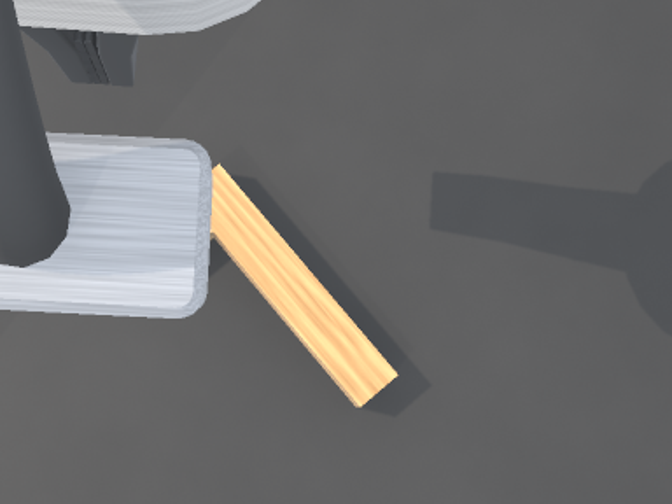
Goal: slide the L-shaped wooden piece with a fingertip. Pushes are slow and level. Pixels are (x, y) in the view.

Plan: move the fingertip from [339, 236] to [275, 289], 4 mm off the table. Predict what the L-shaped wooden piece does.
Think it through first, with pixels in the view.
In the view, it goes mostly left.
The center of mass is at [252, 275].
The push's line passes below the center of mass.
Pushing left, below the center of mass, turns it clockwise.
Answer: It slides, and turns clockwise by about 20° (seen from above).
